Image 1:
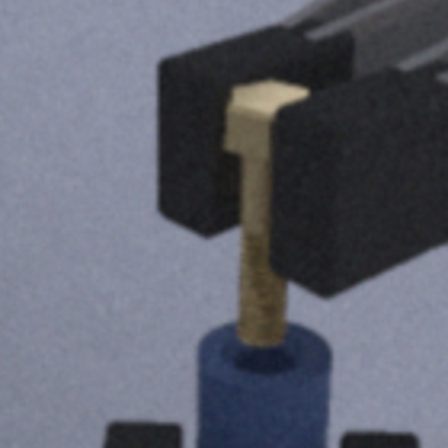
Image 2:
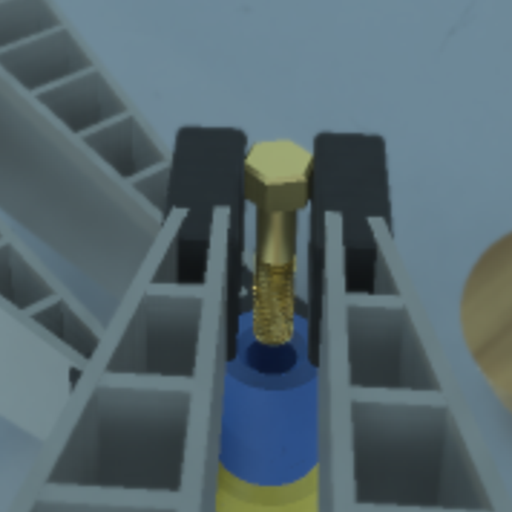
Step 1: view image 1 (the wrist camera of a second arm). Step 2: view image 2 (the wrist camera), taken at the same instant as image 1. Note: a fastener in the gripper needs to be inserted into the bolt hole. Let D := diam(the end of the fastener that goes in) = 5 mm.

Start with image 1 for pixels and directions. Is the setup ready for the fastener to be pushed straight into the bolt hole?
Yes. It's lined up and straight, so slide it straight in.
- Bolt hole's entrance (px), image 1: [264, 352]
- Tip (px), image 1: [261, 335]
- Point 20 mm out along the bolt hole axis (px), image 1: [270, 172]
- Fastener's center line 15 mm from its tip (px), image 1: [266, 201]
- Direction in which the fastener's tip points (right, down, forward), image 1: [0.01, 0.88, 0.47]
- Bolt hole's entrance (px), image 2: [271, 348]
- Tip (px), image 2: [272, 332]
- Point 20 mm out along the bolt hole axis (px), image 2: [277, 216]
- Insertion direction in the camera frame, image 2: [-0.01, 0.89, 0.45]
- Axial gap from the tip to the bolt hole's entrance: 0.22 cm
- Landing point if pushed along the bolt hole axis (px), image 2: [272, 345]
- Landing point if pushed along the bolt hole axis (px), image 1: [260, 353]
